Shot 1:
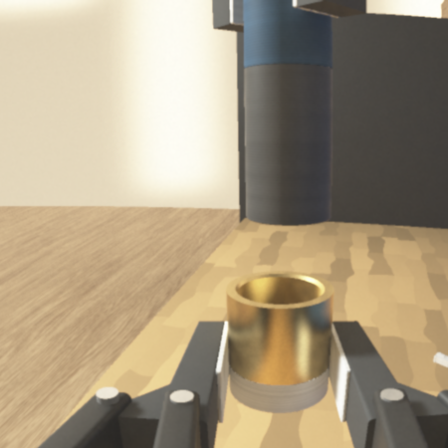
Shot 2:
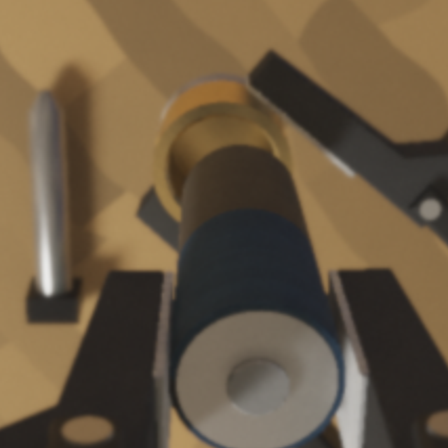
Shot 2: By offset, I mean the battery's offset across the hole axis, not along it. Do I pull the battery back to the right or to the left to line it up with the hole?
left
